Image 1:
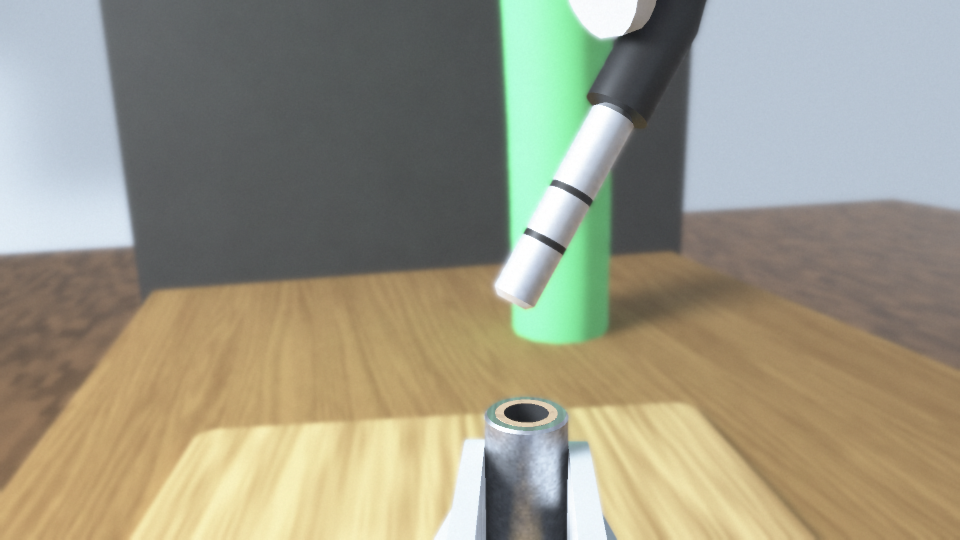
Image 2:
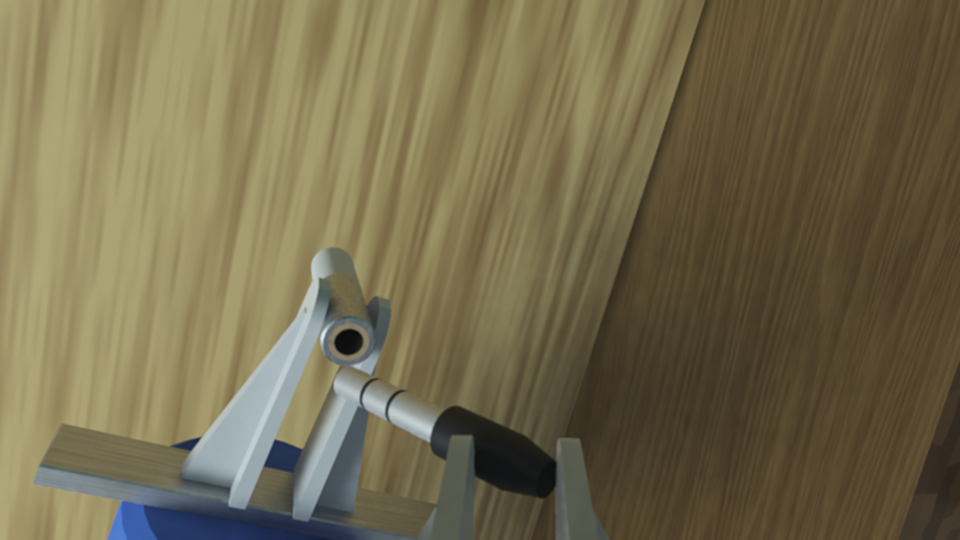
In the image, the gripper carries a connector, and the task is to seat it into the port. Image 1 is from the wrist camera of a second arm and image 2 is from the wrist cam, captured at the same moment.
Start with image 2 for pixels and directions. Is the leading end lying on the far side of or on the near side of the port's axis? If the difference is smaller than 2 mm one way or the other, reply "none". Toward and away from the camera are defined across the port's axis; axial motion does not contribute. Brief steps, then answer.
Image 2: leading end at (343, 380), port at (348, 342)
Image 1: leading end at (511, 302), port at (526, 412)
Let g be the gap along the axis, d the offset away from image 2's camera, and s the offset to the right in image 2
s ≈ -2.5 mm
In image 2 it looks 7.2 mm out along the axis: 0.41 g + 0.91 d + 0.02 s = 7.2
In image 1 it looks 14.8 mm out along the axis: 0.91 g - 0.36 d + 0.22 s = 14.8
Solving: g = 17.0 mm, d = 0.3 mm
So: none

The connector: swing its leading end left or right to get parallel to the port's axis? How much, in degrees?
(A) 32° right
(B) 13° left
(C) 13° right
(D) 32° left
A

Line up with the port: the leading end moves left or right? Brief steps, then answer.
Leading end at (343, 380), port at (348, 342)
Gap along the axis ≈ 17.1 mm
Pushed straight in, it lands at (337, 345)
Its miss has a component of 11.6 px left
Scale that way ≈ 4.56 px/mm
Offset = 11.6 / 4.56 = 2.5 mm
So: right

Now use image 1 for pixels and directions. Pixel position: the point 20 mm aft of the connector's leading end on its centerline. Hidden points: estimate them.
(581, 174)

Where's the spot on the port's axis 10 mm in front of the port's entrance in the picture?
(526, 347)

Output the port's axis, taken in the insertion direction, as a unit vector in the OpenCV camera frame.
[0.02, 0.97, 0.24]

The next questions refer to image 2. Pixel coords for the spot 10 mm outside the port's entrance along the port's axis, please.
(353, 361)

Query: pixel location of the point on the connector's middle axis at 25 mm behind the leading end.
(429, 421)

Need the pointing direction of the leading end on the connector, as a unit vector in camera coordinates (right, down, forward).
[-0.74, -0.20, 0.65]

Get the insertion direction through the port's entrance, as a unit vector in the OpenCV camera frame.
[-0.26, -0.31, 0.92]

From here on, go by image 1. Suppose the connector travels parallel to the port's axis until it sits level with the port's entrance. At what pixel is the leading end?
(511, 417)

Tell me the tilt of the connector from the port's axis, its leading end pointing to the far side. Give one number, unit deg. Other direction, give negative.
-15
